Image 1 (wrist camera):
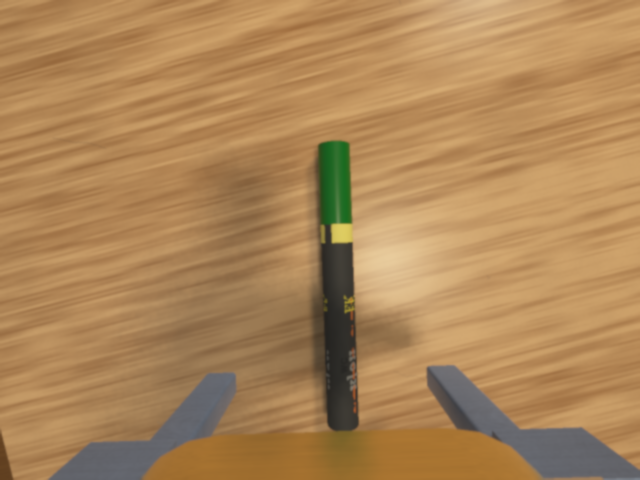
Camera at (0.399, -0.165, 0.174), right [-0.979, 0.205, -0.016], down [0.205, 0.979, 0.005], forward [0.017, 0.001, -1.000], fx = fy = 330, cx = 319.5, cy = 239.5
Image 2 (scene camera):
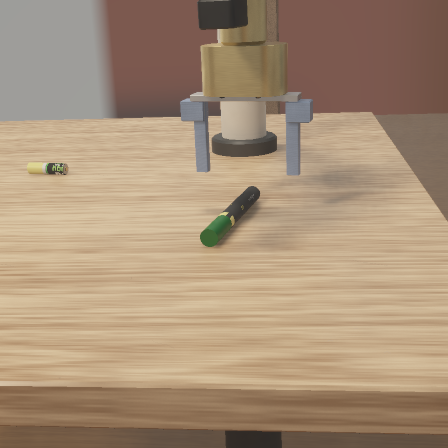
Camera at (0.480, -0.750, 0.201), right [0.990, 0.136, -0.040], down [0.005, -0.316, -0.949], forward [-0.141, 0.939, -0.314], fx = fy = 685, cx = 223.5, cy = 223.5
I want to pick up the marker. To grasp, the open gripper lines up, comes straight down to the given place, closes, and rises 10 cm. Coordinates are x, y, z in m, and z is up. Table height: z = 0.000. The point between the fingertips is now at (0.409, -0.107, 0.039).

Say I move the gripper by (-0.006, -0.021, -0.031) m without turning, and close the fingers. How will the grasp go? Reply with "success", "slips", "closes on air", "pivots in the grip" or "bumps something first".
success

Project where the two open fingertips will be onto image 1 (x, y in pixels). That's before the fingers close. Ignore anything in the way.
(256, 314) and (411, 308)
